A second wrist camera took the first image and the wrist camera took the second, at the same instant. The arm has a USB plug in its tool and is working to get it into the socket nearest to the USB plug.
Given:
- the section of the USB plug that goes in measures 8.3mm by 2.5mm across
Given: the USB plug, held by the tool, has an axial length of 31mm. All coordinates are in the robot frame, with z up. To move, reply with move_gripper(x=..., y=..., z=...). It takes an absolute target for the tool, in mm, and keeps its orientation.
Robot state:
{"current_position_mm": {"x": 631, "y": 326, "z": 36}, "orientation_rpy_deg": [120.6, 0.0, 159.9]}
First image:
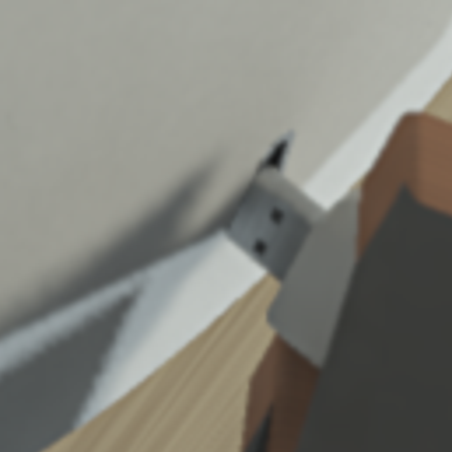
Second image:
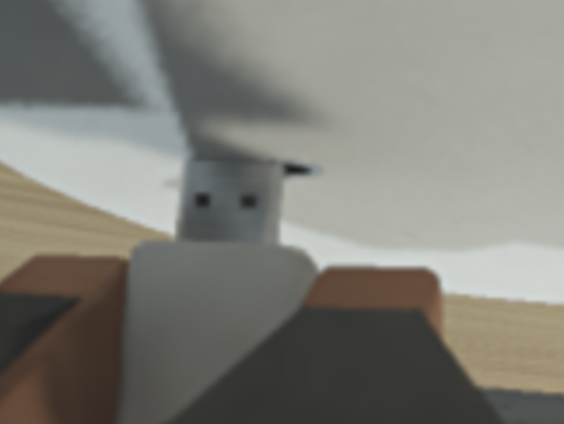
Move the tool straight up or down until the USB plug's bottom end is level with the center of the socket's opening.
move_gripper(x=631, y=326, z=36)
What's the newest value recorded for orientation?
[120.6, 0.0, 159.9]
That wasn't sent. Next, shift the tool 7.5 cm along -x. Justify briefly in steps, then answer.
Now at {"x": 631, "y": 326, "z": 36}
Move by {"x": -75, "y": 0, "z": 0}
x: 631 - 75 = 556
y: 326 + 0 = 326
z: 36 + 0 = 36
Final answer: move_gripper(x=556, y=326, z=36)
